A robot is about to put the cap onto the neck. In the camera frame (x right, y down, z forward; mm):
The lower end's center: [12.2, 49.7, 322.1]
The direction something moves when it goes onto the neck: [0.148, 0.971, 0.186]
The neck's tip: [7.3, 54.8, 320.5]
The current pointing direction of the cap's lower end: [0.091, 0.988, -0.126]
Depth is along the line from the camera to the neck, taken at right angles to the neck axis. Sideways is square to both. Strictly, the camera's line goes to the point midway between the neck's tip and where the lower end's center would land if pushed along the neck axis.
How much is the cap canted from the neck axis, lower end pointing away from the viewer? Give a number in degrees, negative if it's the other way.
-18
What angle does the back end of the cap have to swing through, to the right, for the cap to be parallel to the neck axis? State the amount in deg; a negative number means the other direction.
-3
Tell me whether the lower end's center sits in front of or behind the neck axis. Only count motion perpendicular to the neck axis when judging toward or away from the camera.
behind
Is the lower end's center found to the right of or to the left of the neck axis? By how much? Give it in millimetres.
right, 5.6 mm
